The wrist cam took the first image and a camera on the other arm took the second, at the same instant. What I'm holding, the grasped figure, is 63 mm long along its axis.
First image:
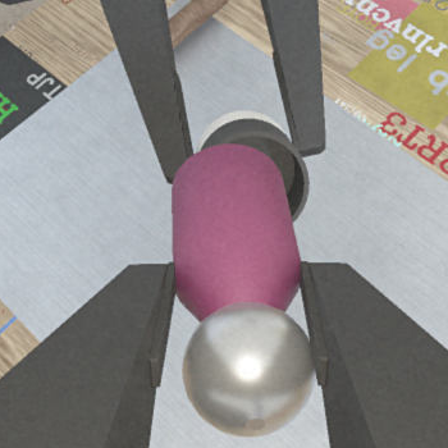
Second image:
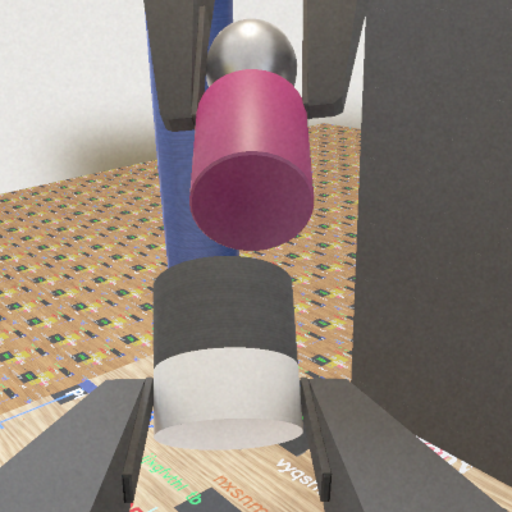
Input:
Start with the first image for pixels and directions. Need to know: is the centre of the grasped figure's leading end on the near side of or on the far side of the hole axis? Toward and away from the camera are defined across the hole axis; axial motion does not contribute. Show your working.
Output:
The first image: leading end at [227, 191], hole at [253, 187]
The second image: leading end at [251, 206], hole at [222, 287]
Let g be the gap along the axis, d the offset away from the first image's camera, and s the offset to the right in the first image
s ≈ -6.1 mm
In the first image it looks -1.1 mm out along the axis: 0.28 g + 0.96 d + 0.06 s = -1.1
In the second image it looks 16.1 mm out along the axis: 0.91 g - 0.41 d + 0.03 s = 16.1
Solving: g = 15.5 mm, d = -5.3 mm
Final answer: Near side
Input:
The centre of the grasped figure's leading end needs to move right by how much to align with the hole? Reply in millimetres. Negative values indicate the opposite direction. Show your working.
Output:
Leading end at [227, 191], hole at [253, 187]
Gap along the axis ≈ 15.5 mm
Pushed straight in, it lands at [224, 174]
Its miss has a component of 24.9 px left
Scale that way ≈ 4.05 px/mm
Offset = 24.9 / 4.05 = 6.1 mm
Final answer: 6.1
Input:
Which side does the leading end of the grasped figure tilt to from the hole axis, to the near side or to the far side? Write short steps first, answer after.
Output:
Leading end at [227, 191]
50 mm back along its center line: [248, 362]
If it were straight, that would be at [245, 277]
The difference has a component of 90.4 px to the far side
At about 5.46 px/mm, that's 90.4 / 5.46 = 16.6 mm
Its tail end leans asin(16.6 / 50) = 19° that way, so its leading end points to the near side
Final answer: Near side
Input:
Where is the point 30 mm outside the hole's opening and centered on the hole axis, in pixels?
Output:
[266, 225]
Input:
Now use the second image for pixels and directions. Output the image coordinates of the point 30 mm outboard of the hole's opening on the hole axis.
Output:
[217, 159]
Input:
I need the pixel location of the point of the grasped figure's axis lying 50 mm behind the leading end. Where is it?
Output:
[251, 73]
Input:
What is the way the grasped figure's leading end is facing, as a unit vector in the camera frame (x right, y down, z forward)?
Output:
[-0.01, 0.80, -0.60]
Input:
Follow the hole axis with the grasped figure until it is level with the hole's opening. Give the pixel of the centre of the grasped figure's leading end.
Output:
[255, 276]
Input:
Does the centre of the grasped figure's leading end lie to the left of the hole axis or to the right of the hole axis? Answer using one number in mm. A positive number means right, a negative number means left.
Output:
6.6
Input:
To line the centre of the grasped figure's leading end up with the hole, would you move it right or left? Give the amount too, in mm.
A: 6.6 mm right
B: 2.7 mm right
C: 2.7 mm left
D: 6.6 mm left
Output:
D
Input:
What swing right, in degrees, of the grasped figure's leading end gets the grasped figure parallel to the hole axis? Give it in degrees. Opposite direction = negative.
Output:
3
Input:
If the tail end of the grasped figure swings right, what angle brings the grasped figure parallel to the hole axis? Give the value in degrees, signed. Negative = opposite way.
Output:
-3
